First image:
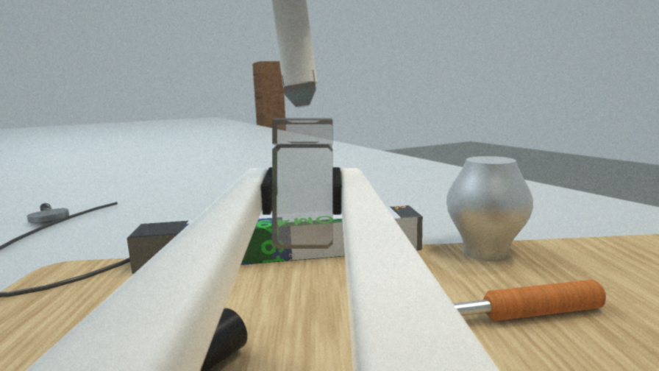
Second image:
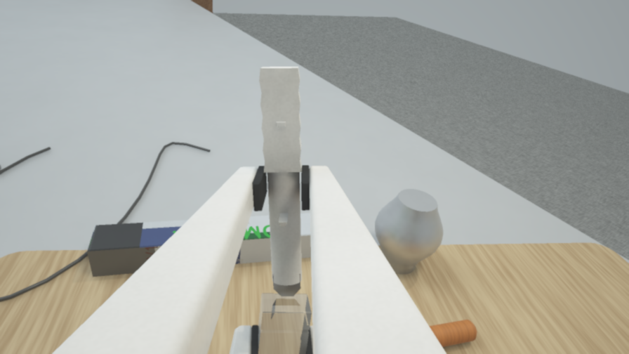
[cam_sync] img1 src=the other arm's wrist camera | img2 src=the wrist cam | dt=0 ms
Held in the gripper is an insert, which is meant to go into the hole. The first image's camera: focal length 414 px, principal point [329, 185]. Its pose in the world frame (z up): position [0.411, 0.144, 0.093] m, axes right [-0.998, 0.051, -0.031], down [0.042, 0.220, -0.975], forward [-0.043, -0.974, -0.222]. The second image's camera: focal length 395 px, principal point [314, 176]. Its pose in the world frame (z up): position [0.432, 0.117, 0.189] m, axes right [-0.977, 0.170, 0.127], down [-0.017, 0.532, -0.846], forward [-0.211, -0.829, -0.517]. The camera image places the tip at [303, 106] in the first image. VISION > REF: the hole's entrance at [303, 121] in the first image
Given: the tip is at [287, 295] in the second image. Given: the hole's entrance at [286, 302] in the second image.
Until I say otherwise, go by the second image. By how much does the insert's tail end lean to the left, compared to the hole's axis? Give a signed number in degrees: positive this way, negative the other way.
+8
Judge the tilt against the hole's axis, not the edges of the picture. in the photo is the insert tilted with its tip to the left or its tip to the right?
right
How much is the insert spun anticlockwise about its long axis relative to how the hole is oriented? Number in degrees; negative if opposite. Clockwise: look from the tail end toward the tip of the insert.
-8
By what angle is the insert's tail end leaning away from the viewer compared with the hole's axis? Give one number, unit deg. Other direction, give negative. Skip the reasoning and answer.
-1
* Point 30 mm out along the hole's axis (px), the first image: [303, 12]
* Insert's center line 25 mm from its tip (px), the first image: [291, 15]
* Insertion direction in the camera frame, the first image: [0.00, 1.00, -0.02]
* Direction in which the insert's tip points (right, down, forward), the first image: [0.13, 0.99, -0.02]
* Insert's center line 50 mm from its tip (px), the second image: [282, 144]
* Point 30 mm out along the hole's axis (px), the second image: [296, 218]
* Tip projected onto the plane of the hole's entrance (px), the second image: [286, 305]
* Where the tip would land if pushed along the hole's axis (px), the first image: [303, 120]
